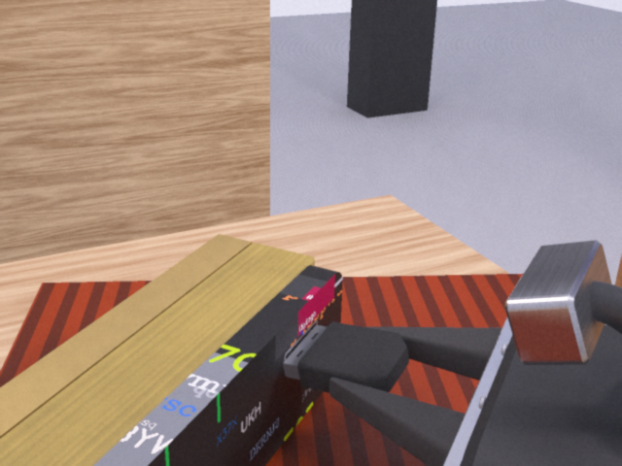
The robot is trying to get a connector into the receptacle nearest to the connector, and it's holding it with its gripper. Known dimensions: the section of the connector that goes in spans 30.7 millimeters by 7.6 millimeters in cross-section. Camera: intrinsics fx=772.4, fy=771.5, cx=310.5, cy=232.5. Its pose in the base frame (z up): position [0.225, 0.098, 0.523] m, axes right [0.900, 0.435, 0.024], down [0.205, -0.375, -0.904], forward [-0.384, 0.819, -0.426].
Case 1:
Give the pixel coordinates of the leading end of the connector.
[301, 350]

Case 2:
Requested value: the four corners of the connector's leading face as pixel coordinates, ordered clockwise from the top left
[316, 324], [318, 337], [285, 377], [282, 363]

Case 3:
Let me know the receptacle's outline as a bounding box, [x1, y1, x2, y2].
[285, 321, 316, 370]

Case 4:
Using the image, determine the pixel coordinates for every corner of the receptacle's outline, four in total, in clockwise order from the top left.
[316, 321], [315, 336], [285, 370], [285, 355]

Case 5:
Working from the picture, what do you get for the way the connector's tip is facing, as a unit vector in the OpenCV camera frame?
[-0.86, -0.09, 0.50]

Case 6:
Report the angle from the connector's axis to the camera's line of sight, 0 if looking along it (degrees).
61

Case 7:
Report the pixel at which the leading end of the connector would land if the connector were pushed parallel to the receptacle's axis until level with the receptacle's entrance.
[298, 349]

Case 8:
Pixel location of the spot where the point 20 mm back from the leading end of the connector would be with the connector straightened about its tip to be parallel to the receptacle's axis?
[342, 362]

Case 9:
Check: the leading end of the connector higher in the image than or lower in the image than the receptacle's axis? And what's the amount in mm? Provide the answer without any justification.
2 mm lower

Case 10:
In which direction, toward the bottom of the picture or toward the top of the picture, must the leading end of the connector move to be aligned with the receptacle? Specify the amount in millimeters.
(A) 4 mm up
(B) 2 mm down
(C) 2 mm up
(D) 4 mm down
C

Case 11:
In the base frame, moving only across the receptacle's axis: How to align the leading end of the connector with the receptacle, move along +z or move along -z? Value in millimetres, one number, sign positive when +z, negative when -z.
0

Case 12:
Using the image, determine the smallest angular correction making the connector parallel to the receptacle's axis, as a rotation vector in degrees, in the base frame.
[0, 9, 4]

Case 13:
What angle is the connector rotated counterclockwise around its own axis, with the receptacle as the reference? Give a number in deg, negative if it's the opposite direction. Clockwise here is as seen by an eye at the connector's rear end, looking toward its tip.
6

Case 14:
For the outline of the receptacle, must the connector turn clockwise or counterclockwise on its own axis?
Clockwise

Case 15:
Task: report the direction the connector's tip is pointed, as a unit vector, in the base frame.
[-0.99, 0.07, -0.15]

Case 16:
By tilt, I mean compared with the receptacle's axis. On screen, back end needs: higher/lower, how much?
Lower, 5°

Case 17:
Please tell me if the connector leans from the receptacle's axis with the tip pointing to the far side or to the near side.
Far side

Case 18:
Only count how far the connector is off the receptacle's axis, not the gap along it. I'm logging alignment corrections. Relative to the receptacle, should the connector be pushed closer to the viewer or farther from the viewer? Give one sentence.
It should be pushed farther from the viewer.

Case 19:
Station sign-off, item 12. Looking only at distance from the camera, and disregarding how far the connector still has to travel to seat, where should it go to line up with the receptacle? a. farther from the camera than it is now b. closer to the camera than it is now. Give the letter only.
a
